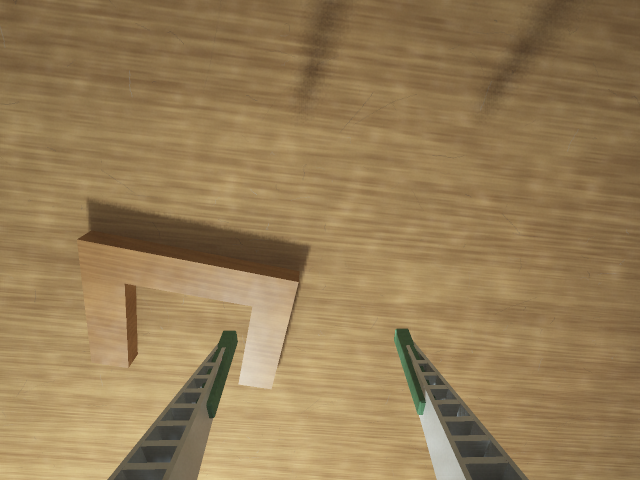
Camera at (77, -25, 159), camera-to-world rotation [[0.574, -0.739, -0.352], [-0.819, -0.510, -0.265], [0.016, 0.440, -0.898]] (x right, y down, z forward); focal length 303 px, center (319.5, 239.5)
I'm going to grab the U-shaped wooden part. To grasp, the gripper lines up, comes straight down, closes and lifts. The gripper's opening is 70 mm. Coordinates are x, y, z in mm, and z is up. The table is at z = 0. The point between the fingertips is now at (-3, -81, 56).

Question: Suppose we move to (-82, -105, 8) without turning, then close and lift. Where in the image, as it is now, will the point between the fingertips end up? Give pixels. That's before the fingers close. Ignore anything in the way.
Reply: (280, 372)

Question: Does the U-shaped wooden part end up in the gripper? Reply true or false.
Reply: true
